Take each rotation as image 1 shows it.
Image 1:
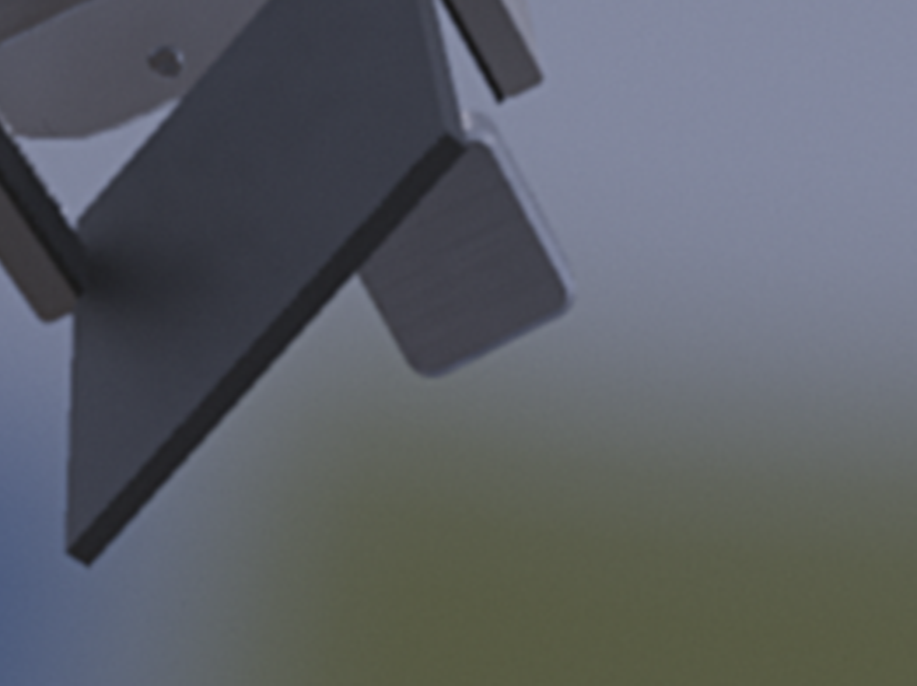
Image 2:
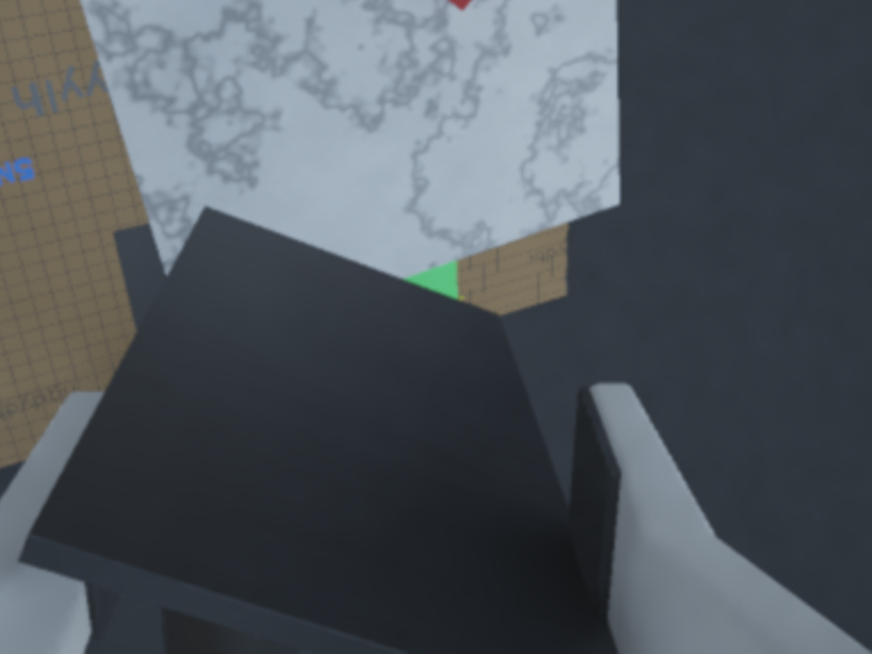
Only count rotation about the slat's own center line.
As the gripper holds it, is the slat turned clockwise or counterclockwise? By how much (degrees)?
Counterclockwise, 23 degrees
